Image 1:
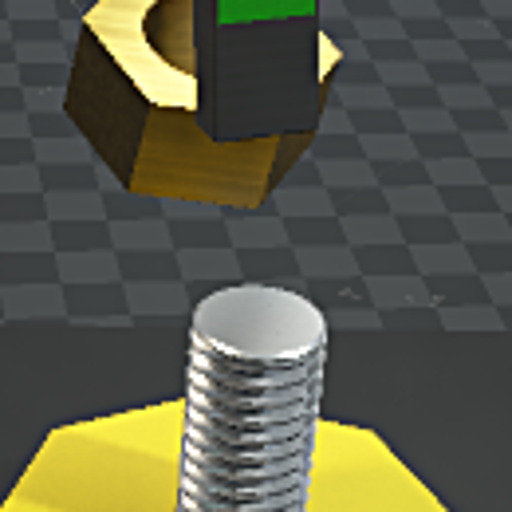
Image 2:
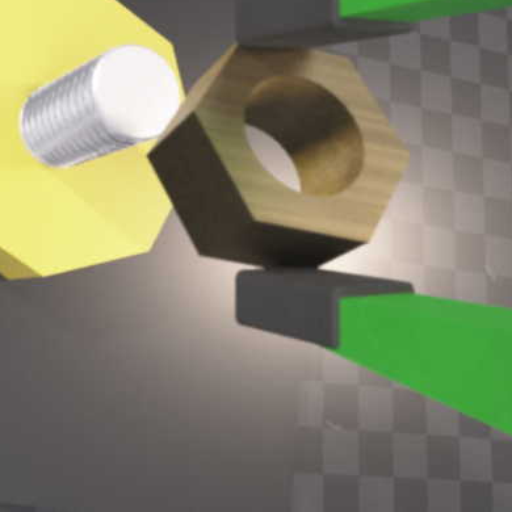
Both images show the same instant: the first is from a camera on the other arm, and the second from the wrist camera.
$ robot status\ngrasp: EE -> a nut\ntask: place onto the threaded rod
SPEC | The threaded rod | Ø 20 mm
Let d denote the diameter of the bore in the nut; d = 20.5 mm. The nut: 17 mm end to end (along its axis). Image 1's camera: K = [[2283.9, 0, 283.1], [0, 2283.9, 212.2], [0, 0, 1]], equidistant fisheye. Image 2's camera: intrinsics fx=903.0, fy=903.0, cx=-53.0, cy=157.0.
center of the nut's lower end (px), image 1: x=188, y=126
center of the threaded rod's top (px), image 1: x=260, y=319
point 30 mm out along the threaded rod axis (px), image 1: x=278, y=134
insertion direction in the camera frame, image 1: [-0.09, 0.87, 0.49]
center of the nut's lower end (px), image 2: x=246, y=177
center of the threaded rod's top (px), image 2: x=138, y=91
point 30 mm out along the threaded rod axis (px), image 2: x=235, y=49
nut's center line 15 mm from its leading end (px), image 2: x=297, y=139
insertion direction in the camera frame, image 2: [-0.32, 0.16, 0.93]
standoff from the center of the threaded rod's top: 21.5 mm
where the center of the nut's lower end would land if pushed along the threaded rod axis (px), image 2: x=175, y=192
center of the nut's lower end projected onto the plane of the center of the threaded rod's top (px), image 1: x=178, y=253
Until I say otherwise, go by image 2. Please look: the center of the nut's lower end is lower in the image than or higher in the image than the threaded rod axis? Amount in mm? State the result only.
lower, 20.6 mm
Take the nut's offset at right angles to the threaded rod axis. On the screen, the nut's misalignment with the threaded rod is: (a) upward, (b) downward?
(b) downward
